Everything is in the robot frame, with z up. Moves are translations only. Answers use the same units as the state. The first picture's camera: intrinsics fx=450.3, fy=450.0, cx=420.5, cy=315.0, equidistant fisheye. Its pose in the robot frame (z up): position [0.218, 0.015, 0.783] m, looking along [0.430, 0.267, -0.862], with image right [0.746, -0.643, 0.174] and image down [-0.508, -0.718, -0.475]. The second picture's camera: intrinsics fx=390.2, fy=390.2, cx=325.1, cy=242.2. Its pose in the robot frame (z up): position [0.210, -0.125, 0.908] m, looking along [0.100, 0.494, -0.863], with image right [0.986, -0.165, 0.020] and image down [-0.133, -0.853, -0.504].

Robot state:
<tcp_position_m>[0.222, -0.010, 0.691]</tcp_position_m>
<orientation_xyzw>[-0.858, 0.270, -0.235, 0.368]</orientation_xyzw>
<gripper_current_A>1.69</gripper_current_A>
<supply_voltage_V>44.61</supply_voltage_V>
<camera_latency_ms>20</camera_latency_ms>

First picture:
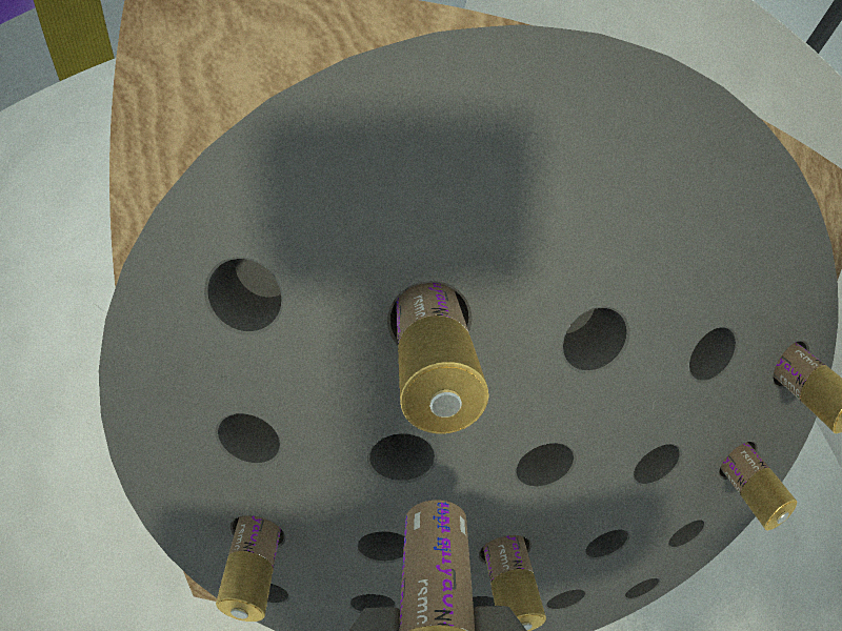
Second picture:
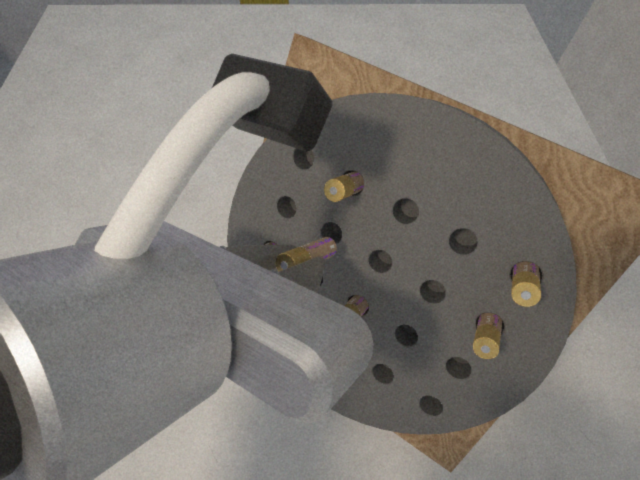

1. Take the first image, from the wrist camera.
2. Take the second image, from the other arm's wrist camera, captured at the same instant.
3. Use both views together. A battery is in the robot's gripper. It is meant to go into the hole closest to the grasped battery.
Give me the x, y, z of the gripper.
[0.222, -0.010, 0.691]
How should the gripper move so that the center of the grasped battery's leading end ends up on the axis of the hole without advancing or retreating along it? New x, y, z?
[0.217, -0.004, 0.692]
